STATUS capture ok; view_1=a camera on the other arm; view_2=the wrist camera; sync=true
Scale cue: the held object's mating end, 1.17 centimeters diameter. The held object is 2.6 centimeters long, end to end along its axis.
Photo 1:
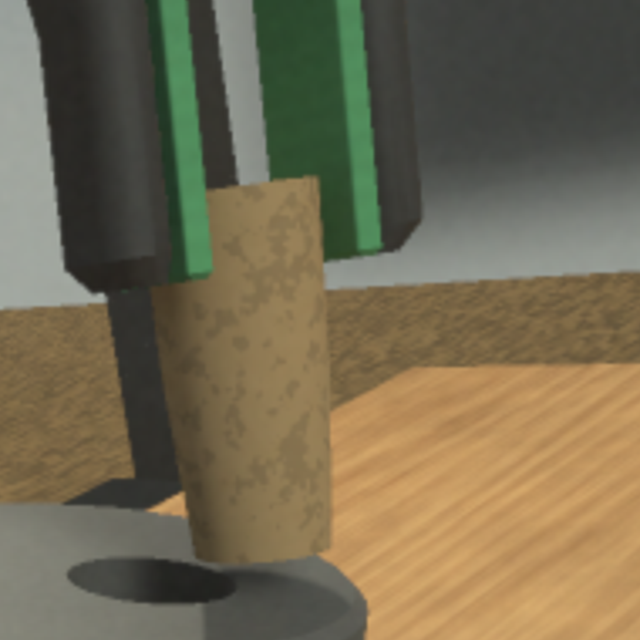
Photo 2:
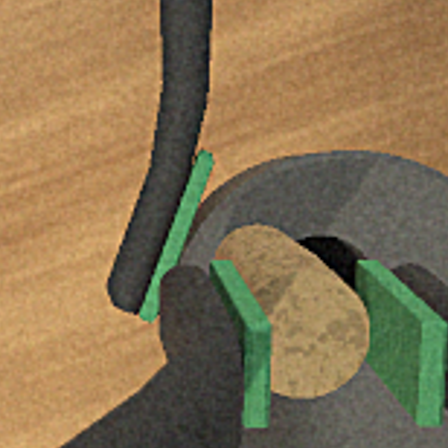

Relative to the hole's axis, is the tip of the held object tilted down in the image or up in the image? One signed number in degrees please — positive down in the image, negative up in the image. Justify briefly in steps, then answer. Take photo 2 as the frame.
Tip at [255, 265]
20 mm back along its center line: [290, 315]
If it were straight, that would be at [273, 280]
The difference has a component of 35.0 px down in the image
At about 10.14 px/mm, that's 35.0 / 10.14 = 3.5 mm
Its tail end leans asin(3.5 / 20) = 10° that way, so its tip points up in the image
Answer: -10

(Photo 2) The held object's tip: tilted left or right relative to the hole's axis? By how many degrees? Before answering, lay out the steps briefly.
Tip at [255, 265]
20 mm back along its center line: [290, 315]
If it were straight, that would be at [273, 280]
The difference has a component of 17.6 px right
At about 10.3 px/mm, that's 17.6 / 10.3 = 1.7 mm
Its tail end leans asin(1.7 / 20) = 5° that way, so its tip points left
Answer: 5° left

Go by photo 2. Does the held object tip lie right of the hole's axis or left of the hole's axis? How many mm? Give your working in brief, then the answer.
Tip at [255, 265], hole at [322, 288]
Gap along the axis ≈ 2.2 mm
Pushed straight in, it lands at [254, 264]
Its miss has a component of 67.9 px left
Scale that way ≈ 8.79 px/mm
Offset = 67.9 / 8.79 = 7.7 mm
Answer: 7.7 mm left

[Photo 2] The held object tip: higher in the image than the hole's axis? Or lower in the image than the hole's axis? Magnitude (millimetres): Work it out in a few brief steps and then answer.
Tip at [255, 265], hole at [322, 288]
Gap along the axis ≈ 2.2 mm
Pushed straight in, it lands at [254, 264]
Its miss has a component of 23.6 px up in the image
Scale that way ≈ 8.65 px/mm
Offset = 23.6 / 8.65 = 2.7 mm
Answer: 2.7 mm higher
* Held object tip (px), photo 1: [262, 550]
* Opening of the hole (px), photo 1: [150, 579]
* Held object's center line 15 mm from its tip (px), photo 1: [242, 349]
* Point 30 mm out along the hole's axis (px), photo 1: [180, 166]
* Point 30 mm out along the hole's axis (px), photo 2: [367, 318]
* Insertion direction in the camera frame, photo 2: [0.08, 0.02, 1.00]
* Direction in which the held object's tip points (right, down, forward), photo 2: [-0.01, -0.15, 0.99]
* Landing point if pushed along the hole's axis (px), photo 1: [259, 579]

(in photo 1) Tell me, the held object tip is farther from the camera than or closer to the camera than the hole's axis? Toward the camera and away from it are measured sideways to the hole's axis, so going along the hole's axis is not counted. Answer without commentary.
Farther

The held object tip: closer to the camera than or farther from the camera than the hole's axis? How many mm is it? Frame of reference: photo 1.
2.6 mm farther
